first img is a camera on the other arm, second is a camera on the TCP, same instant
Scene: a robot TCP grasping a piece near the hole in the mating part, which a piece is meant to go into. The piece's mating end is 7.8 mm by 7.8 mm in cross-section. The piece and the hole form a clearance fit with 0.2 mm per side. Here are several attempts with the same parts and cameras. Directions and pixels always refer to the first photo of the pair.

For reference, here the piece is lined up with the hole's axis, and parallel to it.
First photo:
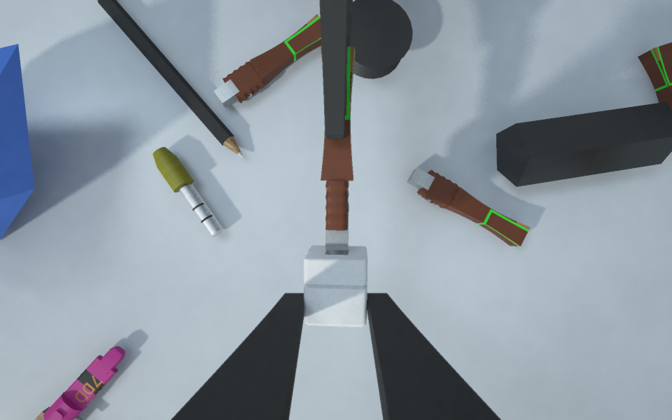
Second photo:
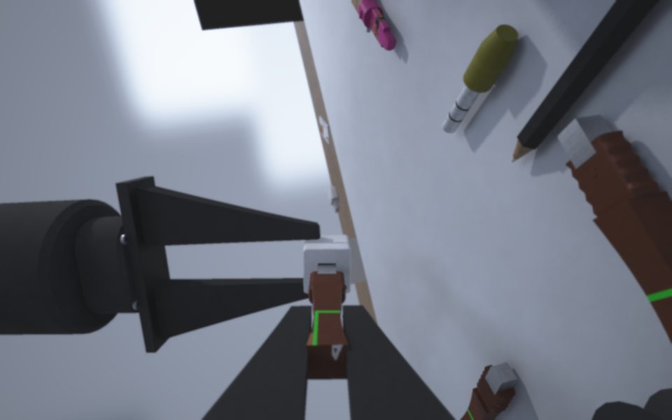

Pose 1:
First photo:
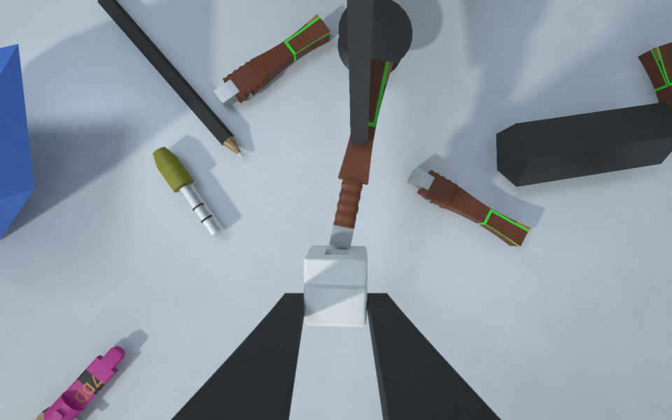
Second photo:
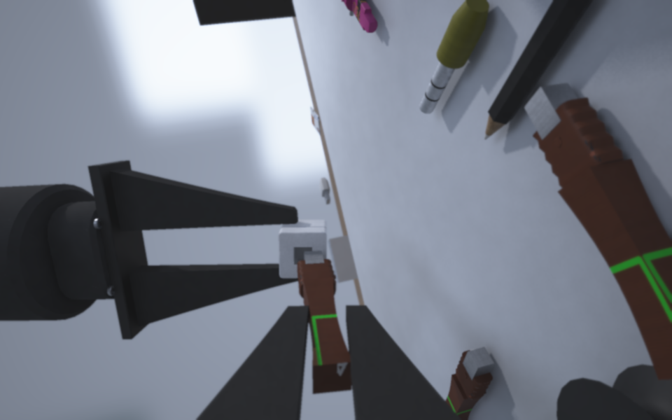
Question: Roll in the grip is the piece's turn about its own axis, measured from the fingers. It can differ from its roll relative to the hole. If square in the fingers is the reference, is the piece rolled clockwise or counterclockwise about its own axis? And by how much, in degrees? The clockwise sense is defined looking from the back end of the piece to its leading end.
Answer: clockwise, 0.6 degrees

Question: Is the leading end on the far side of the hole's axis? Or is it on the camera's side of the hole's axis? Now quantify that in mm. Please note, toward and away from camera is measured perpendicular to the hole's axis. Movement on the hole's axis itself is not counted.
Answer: far side, 4 mm

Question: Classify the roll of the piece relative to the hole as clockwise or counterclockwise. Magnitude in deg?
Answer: 0.0 degrees

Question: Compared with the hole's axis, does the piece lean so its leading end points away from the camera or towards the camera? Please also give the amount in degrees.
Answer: towards, 6.0 degrees

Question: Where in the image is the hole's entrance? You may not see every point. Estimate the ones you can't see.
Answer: [337, 252]

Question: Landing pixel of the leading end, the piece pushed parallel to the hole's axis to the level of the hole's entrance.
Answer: [339, 249]

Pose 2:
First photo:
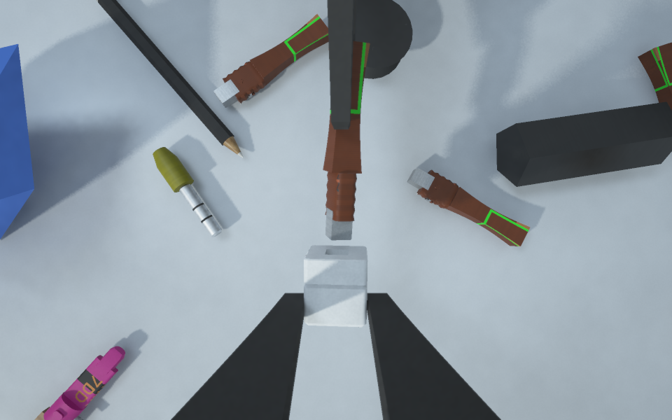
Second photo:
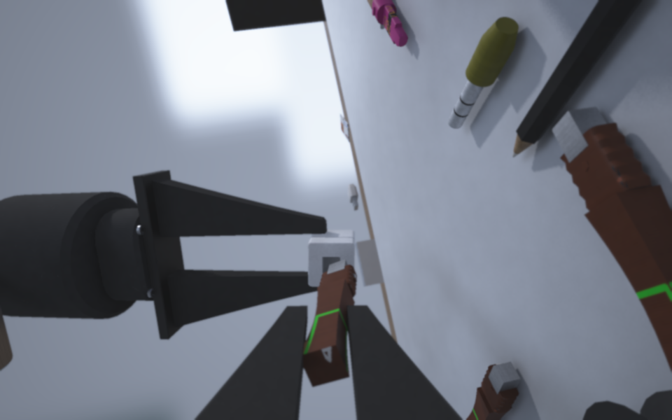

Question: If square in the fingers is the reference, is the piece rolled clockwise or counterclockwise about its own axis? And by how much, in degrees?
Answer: counterclockwise, 21.1 degrees

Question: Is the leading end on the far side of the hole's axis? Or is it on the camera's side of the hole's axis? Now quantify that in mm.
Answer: far side, 5 mm

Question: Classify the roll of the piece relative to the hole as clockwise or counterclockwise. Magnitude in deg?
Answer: counterclockwise, 20.9 degrees

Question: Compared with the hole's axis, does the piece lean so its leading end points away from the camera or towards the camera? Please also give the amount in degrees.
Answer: away, 2.0 degrees

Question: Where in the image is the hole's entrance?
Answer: [337, 252]

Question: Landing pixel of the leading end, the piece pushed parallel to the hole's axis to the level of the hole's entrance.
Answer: [338, 249]

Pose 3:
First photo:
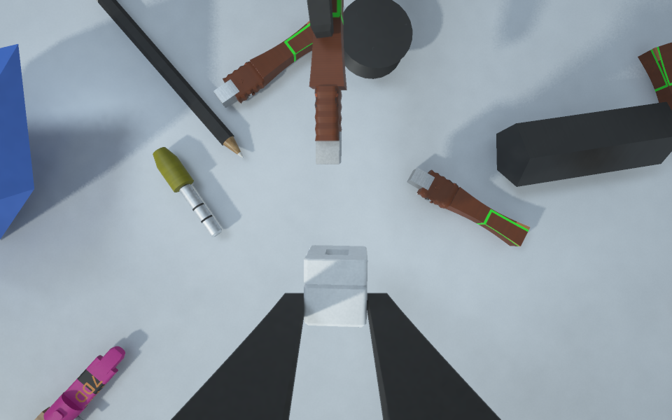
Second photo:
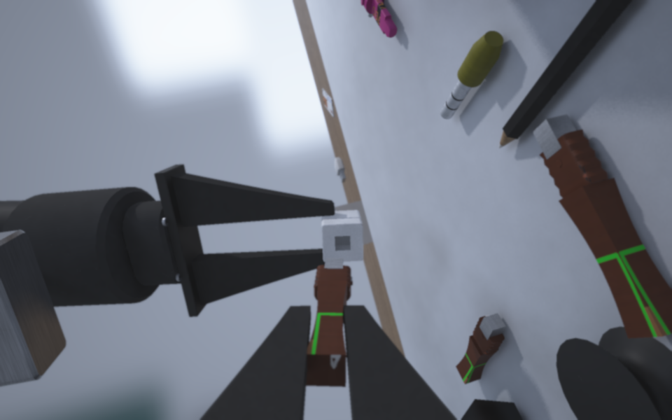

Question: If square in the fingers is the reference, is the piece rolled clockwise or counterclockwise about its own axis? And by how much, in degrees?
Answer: 0.0 degrees

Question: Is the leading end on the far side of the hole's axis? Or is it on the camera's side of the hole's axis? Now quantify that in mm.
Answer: camera's side, 5 mm

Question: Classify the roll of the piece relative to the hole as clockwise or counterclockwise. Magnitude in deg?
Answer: clockwise, 2.4 degrees

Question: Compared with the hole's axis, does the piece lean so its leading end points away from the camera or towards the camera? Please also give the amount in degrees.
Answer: away, 3.5 degrees

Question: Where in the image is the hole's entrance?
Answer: [337, 252]

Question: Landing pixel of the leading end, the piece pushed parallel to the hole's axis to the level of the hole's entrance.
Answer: [328, 255]

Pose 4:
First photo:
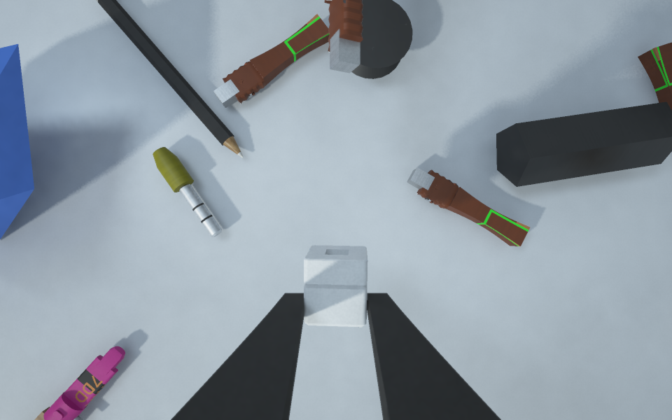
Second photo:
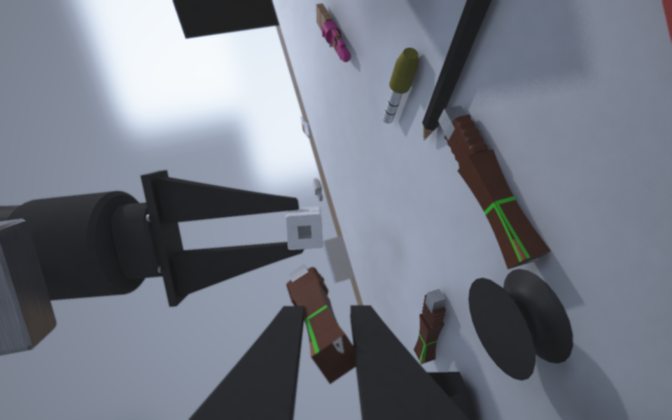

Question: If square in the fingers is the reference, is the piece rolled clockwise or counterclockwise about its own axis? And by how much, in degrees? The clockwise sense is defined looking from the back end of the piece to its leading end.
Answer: counterclockwise, 29.9 degrees

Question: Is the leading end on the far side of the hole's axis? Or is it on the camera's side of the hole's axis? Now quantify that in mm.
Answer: 0 mm

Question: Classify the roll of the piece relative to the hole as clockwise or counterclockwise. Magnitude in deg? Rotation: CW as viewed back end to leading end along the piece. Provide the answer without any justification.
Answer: counterclockwise, 26.8 degrees

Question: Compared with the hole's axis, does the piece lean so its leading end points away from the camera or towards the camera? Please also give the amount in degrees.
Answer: towards, 10.8 degrees

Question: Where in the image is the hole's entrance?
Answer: [337, 252]

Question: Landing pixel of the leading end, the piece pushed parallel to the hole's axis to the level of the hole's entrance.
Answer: [342, 252]
